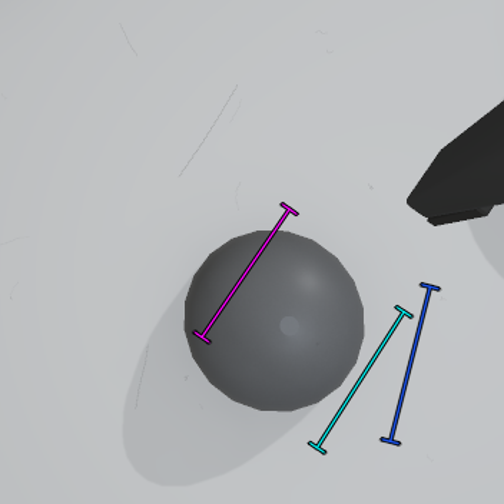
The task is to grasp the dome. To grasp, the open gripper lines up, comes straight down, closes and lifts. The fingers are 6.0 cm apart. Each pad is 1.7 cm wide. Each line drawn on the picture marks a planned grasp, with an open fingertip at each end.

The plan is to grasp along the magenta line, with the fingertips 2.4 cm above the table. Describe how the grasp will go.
A finger hits the dome on the way in.
